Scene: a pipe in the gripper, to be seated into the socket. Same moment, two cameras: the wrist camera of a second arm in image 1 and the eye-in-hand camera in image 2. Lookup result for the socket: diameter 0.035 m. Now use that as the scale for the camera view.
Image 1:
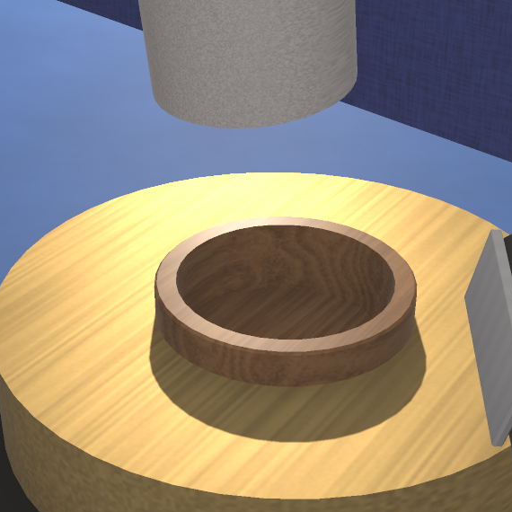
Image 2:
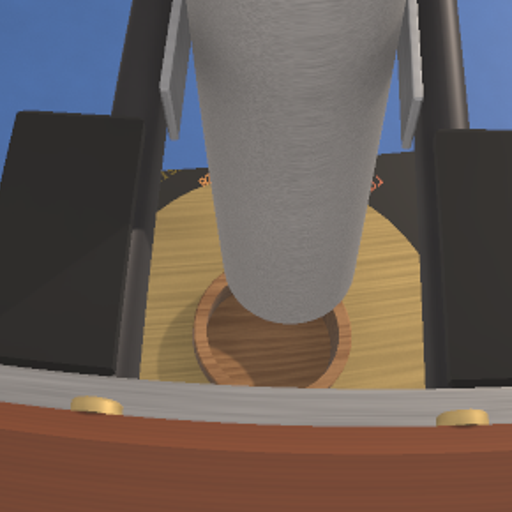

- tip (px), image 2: [289, 262]
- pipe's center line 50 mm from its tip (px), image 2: [291, 159]
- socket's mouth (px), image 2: [273, 330]
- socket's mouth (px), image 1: [285, 277]

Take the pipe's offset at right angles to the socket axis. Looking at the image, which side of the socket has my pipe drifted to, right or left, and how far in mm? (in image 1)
Left, 5.3 mm
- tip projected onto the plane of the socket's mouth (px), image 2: [273, 305]
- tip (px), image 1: [254, 78]
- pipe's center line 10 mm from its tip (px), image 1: [248, 15]
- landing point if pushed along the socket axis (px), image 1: [252, 261]

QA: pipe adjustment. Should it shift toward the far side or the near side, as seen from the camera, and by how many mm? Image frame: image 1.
Near side, 4.8 mm

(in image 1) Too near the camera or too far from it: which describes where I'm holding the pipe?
Too far from it.
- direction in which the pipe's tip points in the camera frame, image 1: [0.10, 0.81, 0.57]

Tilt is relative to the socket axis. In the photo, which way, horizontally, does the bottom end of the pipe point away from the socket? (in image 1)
Right

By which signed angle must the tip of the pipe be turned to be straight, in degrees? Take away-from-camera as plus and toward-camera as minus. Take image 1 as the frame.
-5°

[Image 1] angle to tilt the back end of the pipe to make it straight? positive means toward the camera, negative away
-5°
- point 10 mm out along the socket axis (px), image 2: [277, 319]
